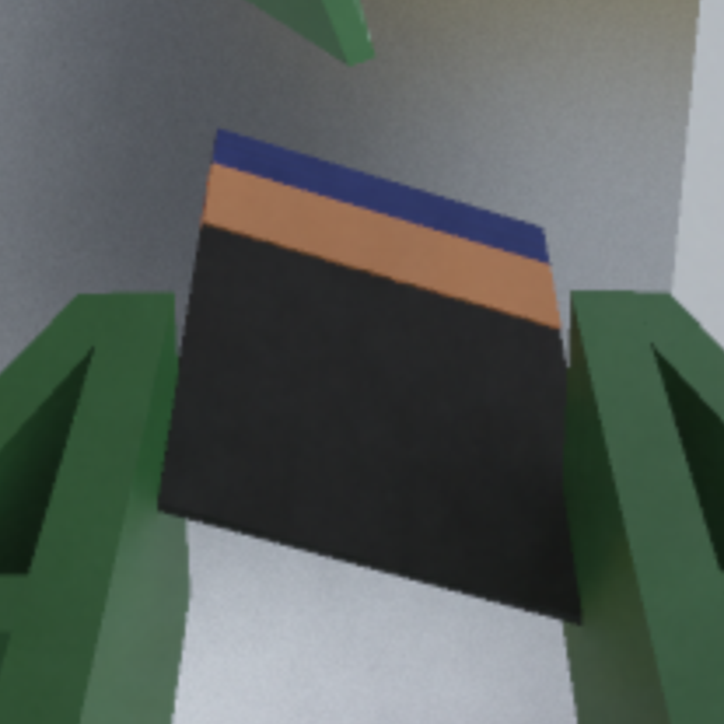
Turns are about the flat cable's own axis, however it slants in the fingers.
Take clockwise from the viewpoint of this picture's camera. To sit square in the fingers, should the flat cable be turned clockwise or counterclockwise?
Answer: counterclockwise
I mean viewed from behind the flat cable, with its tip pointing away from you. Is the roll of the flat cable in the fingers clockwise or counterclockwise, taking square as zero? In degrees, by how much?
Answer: 20° clockwise
